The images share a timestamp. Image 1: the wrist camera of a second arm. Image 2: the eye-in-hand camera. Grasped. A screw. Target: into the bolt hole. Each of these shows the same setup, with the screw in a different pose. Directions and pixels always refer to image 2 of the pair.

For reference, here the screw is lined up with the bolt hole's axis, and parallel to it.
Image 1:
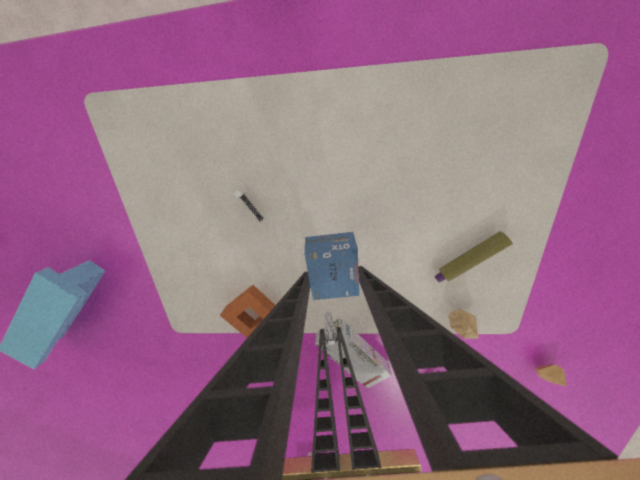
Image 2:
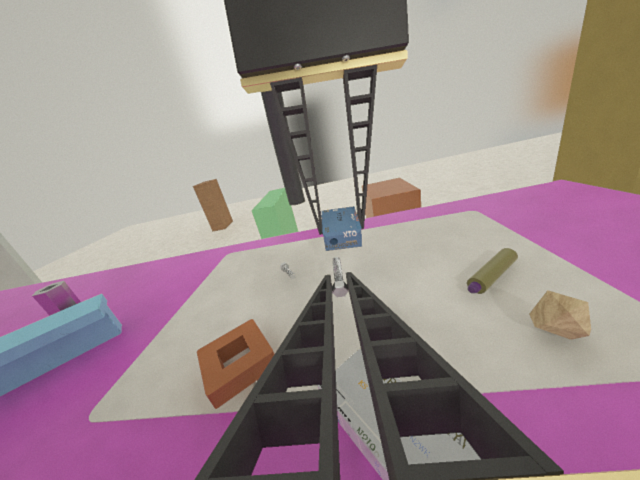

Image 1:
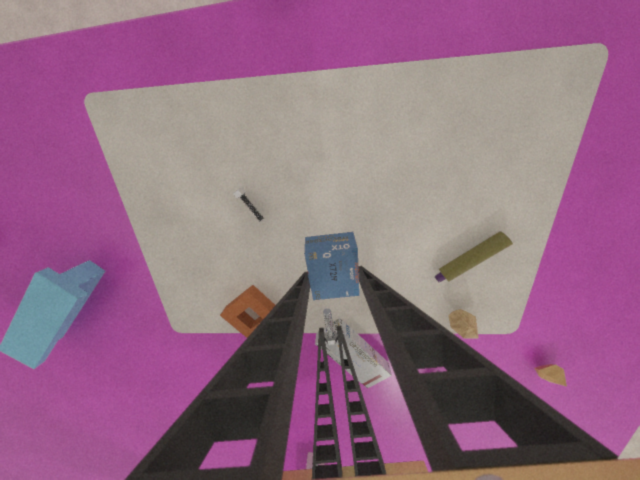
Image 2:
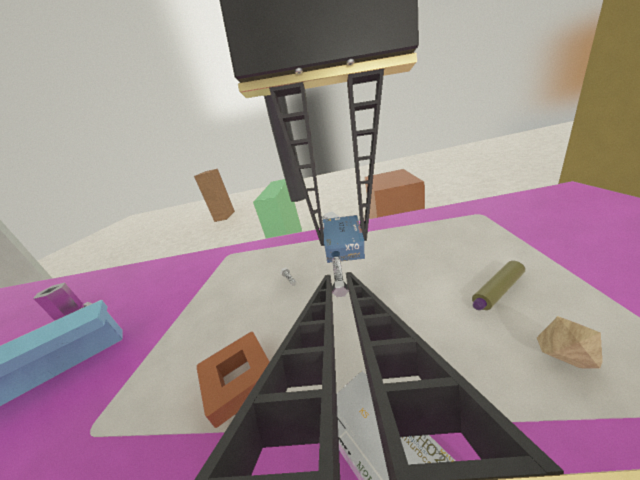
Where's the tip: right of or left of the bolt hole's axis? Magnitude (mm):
0.0 mm
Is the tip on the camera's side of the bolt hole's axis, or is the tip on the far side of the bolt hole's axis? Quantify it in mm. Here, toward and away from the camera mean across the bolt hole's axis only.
5.5 mm to the camera's side
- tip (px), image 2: (336, 259)
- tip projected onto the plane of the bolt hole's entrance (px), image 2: (335, 248)
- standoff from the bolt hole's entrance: 12.2 mm

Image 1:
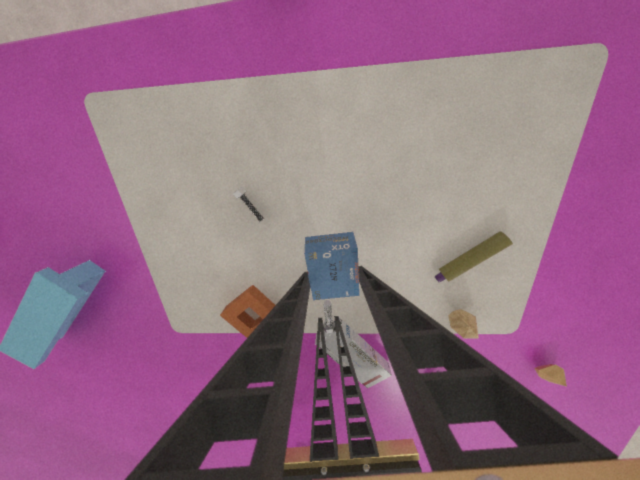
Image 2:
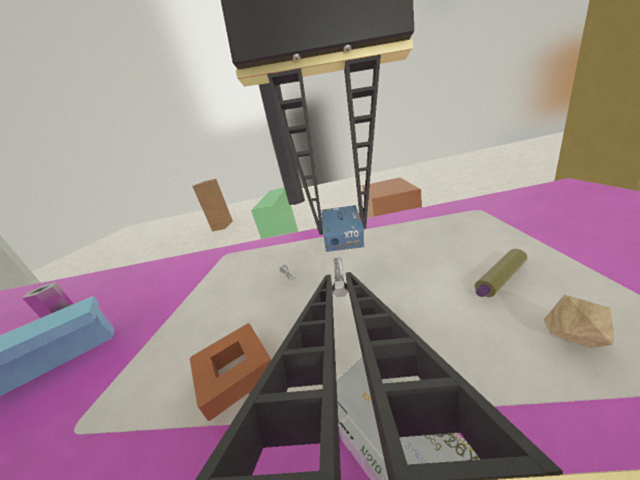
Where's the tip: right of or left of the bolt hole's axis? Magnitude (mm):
0.5 mm right
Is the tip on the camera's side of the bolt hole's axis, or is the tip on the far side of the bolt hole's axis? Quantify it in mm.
4.5 mm to the far side
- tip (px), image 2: (337, 259)
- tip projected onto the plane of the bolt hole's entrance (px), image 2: (335, 246)
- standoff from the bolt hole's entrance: 15.0 mm

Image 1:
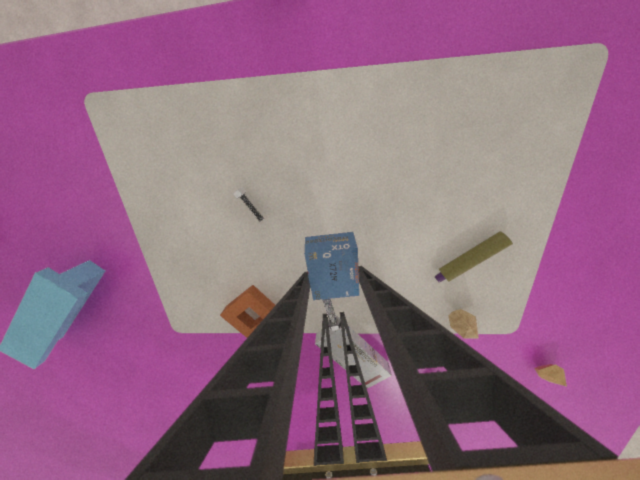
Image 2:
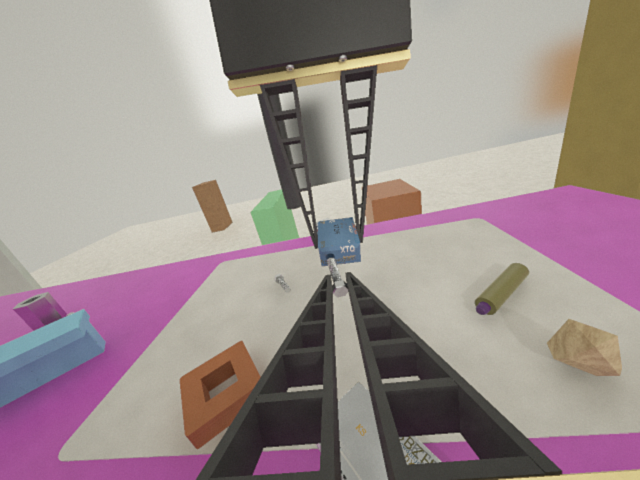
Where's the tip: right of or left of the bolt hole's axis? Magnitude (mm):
0.1 mm right
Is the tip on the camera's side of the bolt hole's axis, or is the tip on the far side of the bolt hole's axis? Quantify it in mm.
0.2 mm to the camera's side
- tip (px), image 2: (330, 260)
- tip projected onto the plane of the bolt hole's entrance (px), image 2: (330, 256)
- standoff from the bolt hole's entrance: 4.5 mm

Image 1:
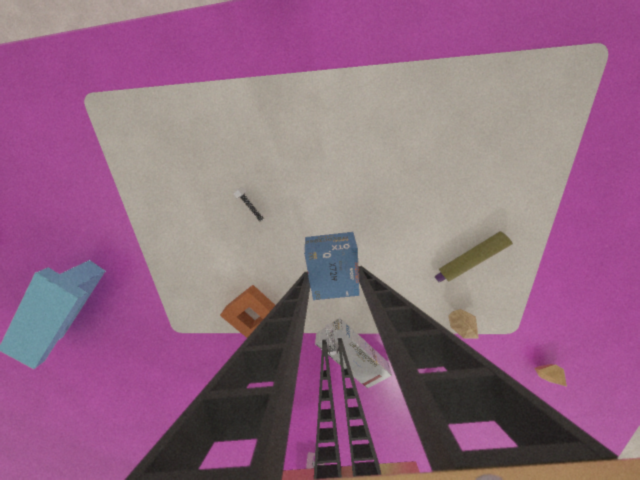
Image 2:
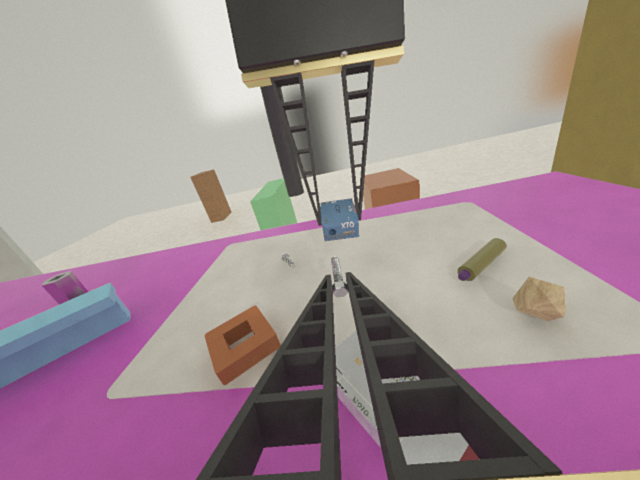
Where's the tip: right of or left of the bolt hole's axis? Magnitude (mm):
0.7 mm left
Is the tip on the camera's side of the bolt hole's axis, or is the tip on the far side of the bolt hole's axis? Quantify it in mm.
1.2 mm to the camera's side
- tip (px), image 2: (334, 259)
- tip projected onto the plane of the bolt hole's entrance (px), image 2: (331, 231)
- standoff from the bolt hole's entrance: 34.8 mm
